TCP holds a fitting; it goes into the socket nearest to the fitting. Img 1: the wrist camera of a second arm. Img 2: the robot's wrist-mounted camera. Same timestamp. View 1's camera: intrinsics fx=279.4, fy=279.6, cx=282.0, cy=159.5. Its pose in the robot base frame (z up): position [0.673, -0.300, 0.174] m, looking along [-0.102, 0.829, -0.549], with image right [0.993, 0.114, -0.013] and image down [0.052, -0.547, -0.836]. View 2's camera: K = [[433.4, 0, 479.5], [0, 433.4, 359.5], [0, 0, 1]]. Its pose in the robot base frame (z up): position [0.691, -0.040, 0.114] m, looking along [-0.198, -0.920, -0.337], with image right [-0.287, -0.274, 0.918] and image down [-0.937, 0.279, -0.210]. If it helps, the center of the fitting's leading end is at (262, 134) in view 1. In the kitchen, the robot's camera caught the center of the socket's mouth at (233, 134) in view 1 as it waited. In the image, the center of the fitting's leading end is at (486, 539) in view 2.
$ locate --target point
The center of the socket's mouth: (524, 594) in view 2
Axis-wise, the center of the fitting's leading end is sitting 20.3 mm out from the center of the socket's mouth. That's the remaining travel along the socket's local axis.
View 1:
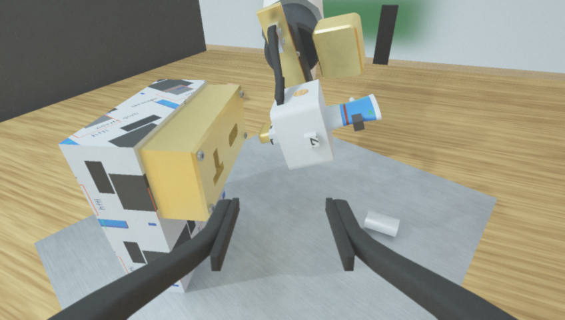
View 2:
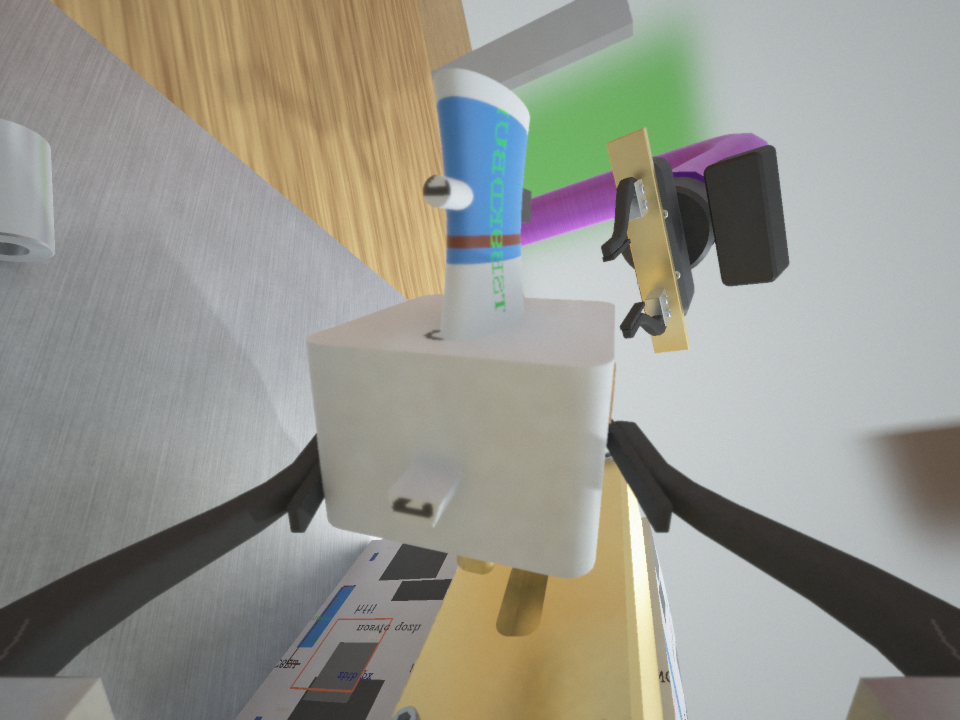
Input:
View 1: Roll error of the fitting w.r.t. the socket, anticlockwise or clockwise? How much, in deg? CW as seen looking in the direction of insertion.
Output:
Clockwise, 1°

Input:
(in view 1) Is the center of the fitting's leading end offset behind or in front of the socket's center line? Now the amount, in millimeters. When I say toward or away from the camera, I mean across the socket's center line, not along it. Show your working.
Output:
View 1: leading end at (262, 134), socket at (233, 134)
View 2: leading end at (486, 539), socket at (524, 594)
Let g be the gap along the axis, d the offset away from view 1's camera, and s the offset downward in view 1
s ≈ -1.5 mm
In view 1 it looks 21.3 mm out along the axis: 0.96 g + 0.28 d = 21.3
In view 2 it looks -4.2 mm across the axis (right is positive): -0.79 d - 0.61 s = -4.2
Solving: g = 20.3 mm, d = 6.5 mm
Answer: Behind, 6.5 mm

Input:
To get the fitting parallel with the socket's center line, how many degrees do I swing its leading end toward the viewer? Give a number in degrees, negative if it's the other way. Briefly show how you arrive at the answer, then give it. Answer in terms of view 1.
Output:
If it were straight, the fitting would be seen about 80° from end-on
It's seen about 72° from end-on
Its tail end leans 80 - 72 = 8° toward the viewer, so its leading end points away from the viewer
Answer: 8

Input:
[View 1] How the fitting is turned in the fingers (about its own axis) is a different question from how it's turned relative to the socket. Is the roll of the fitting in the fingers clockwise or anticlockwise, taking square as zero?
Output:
Clockwise

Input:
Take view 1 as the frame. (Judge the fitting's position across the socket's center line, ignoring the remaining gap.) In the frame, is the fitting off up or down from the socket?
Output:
up

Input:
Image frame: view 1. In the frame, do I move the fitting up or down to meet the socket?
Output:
down

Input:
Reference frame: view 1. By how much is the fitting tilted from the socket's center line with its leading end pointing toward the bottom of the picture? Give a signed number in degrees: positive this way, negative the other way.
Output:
15
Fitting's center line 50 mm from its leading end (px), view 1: (327, 118)
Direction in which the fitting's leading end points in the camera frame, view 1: [-0.94, 0.20, 0.26]
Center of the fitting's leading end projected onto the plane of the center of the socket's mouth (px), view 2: (511, 616)
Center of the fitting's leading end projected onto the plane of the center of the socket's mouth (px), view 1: (235, 132)
